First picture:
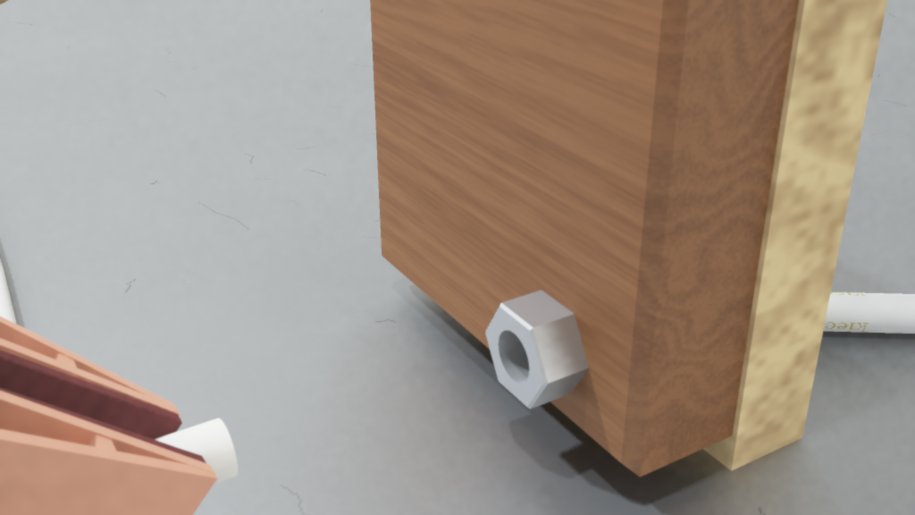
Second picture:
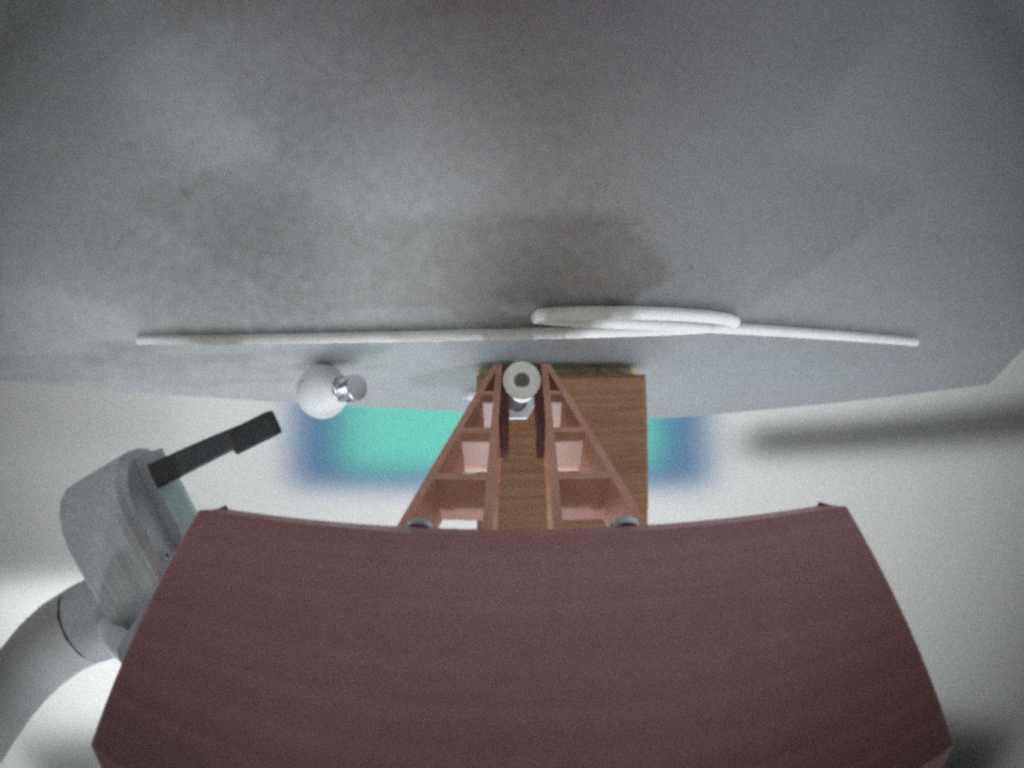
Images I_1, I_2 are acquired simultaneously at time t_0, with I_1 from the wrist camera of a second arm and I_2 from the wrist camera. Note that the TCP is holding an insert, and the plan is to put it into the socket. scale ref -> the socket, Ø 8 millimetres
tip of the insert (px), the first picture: [226, 447]
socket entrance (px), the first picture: [513, 356]
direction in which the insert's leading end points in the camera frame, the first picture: [0.86, -0.24, 0.45]
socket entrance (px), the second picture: [517, 402]
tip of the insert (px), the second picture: [521, 390]
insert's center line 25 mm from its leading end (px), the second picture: [521, 380]
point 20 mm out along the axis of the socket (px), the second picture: [516, 397]
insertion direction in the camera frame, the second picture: [0.02, 0.13, 0.99]
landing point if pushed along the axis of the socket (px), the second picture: [522, 402]
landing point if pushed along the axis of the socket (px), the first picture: [506, 350]

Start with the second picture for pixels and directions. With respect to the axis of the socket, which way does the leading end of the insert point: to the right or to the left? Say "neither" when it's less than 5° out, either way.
neither

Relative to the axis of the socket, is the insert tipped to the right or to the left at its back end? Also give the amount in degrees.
0°

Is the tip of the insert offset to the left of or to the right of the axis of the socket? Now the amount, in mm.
right, 1.9 mm
